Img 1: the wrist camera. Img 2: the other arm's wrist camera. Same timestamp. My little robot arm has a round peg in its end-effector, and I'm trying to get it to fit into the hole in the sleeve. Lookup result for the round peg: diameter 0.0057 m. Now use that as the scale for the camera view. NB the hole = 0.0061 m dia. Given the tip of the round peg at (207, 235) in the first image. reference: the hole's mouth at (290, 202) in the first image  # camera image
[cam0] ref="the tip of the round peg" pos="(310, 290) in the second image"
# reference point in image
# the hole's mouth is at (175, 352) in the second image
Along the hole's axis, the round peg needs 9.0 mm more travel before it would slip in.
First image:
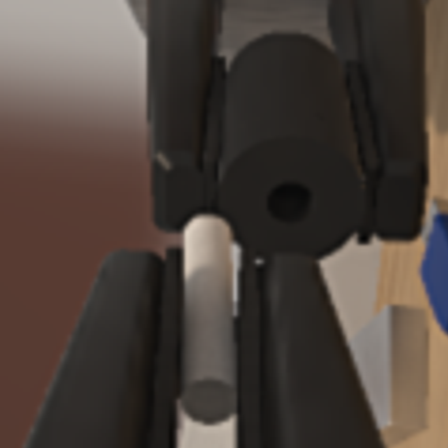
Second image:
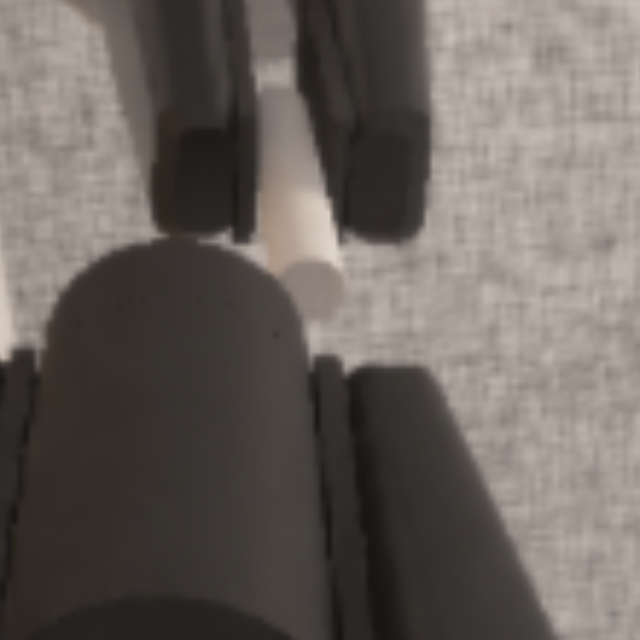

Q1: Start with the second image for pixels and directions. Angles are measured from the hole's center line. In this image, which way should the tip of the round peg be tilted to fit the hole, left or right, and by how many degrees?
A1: Left, 3 degrees
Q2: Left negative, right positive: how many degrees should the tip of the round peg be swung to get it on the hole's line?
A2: -3°
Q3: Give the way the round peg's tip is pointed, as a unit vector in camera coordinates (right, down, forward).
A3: [0.00, 0.47, -0.88]
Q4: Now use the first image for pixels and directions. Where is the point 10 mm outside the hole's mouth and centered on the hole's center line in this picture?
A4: (292, 244)
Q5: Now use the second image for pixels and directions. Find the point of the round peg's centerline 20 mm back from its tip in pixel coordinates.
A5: (287, 168)
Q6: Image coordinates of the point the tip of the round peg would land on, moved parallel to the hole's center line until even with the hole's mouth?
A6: (316, 356)
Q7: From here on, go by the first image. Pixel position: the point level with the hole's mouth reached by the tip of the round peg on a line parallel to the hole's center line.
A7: (210, 199)
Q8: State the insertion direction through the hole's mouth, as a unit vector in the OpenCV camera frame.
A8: [0.07, -0.44, 0.89]
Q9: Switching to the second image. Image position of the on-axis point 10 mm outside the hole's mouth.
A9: (177, 280)
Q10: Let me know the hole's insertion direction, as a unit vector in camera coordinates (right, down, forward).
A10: [-0.05, 0.47, -0.88]
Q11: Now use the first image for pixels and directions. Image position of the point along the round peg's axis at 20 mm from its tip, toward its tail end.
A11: (208, 334)
